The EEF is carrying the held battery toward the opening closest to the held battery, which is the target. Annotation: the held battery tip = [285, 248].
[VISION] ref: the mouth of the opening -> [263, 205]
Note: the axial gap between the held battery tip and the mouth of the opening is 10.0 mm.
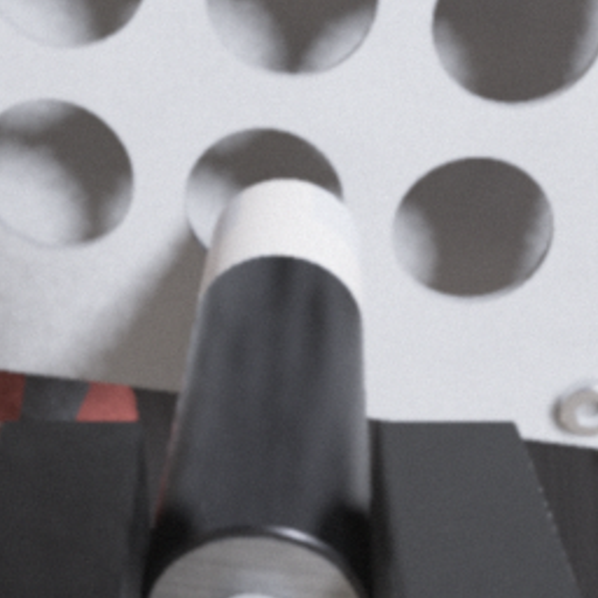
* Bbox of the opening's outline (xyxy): [183, 127, 344, 277]
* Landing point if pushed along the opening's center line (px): [289, 207]
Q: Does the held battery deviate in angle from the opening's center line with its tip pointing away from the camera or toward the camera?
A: Toward
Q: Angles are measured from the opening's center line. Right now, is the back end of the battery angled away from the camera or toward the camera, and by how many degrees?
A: Away from the camera, 1.6 degrees
